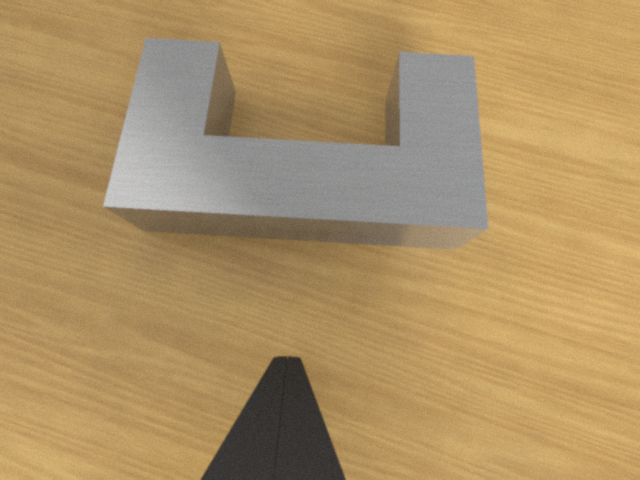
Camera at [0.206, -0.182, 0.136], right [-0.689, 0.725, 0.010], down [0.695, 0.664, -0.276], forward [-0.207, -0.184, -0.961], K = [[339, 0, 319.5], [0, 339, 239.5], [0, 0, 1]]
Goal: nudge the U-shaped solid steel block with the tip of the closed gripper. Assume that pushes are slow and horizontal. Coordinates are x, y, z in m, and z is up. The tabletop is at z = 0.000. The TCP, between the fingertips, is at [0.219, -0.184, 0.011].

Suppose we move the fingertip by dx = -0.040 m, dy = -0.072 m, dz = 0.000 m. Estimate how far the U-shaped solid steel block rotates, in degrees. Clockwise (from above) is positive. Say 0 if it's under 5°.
22

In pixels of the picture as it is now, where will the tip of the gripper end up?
[234, 159]

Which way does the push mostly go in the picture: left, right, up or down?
up

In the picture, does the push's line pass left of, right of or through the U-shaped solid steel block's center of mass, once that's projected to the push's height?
Left of it

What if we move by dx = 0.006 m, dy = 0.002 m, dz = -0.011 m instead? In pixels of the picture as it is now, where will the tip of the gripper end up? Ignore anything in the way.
[280, 374]

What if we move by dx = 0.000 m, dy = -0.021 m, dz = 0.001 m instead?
[246, 318]
